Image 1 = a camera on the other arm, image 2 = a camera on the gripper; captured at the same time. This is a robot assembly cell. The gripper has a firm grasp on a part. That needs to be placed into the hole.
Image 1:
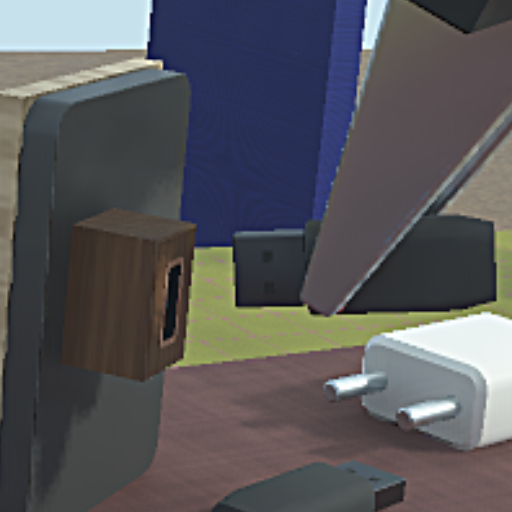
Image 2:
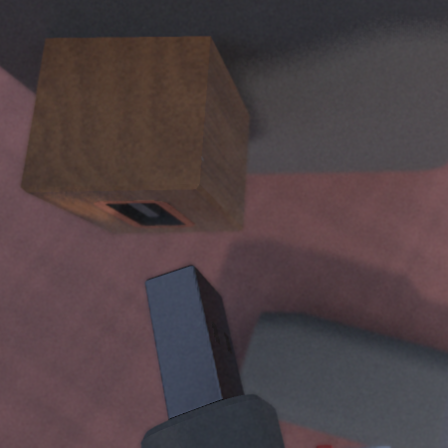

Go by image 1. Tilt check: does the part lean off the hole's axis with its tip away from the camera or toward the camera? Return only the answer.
toward

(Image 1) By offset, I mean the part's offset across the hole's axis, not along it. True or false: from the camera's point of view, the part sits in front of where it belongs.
False

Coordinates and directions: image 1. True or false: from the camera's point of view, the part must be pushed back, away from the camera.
False

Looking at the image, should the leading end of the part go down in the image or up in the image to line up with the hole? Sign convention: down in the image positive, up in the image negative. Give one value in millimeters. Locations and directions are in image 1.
7.3

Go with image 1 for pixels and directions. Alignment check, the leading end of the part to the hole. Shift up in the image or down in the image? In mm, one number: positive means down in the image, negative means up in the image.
7.3

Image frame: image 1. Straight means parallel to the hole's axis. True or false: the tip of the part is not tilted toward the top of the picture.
True

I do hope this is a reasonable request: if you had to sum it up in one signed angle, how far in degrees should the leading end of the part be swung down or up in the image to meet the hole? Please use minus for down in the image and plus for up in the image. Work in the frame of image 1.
+13°
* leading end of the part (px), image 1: [234, 270]
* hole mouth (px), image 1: [171, 302]
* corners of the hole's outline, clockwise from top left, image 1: [168, 268], [181, 262], [174, 335], [161, 342]
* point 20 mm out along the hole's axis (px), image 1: [284, 325]
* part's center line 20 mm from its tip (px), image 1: [356, 265]
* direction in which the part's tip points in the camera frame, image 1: [-0.99, 0.04, 0.16]
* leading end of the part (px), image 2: [186, 287]
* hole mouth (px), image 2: [148, 215]
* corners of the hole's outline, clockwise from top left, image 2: [103, 203], [155, 202], [187, 225], [142, 225]
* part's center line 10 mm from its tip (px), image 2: [207, 395]
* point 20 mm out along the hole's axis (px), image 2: [128, 420]
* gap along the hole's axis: 8.2 mm
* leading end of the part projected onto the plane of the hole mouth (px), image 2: [192, 202]
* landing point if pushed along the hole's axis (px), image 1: [189, 261]

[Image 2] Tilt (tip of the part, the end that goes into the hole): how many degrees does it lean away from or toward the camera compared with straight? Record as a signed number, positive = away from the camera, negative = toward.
14°

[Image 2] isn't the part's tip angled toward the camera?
no

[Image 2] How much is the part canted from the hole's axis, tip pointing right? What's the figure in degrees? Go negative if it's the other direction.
-15
